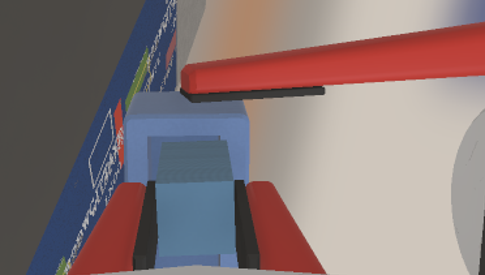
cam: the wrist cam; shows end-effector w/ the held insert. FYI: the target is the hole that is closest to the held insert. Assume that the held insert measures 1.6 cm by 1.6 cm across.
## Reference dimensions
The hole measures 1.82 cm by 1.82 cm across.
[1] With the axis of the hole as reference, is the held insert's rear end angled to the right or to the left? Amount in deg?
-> 0 degrees
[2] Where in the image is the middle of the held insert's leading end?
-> (195, 172)
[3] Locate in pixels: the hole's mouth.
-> (184, 170)
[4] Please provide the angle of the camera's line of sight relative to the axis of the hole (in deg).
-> 18 degrees
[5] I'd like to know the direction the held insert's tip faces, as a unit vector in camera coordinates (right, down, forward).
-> [-0.01, -0.24, 0.97]
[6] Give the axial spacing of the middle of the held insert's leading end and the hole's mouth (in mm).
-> 2 mm
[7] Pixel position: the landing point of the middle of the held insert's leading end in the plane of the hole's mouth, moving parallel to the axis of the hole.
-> (195, 169)
